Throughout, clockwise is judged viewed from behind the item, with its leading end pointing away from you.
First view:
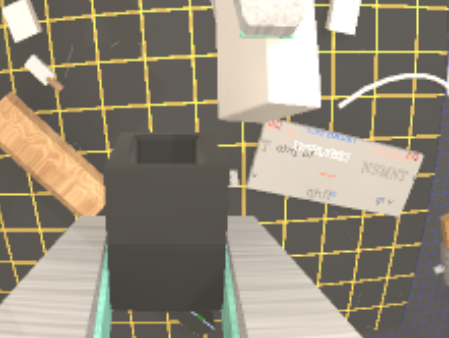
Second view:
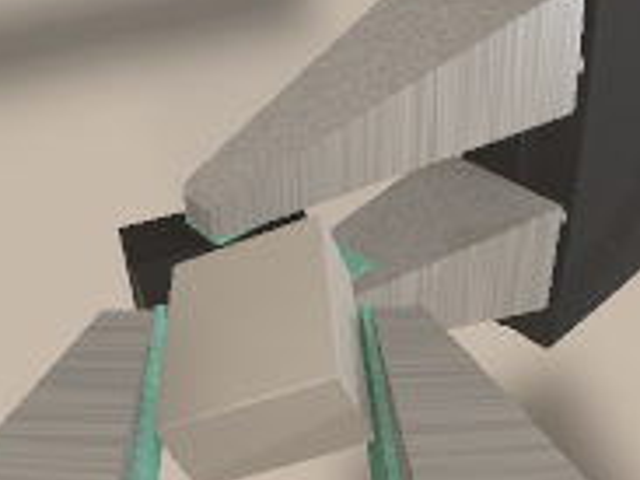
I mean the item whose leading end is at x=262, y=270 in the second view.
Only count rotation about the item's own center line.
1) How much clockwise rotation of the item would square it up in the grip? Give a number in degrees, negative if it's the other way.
22.4
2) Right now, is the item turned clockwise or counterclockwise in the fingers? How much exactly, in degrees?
Counterclockwise, 22.4 degrees
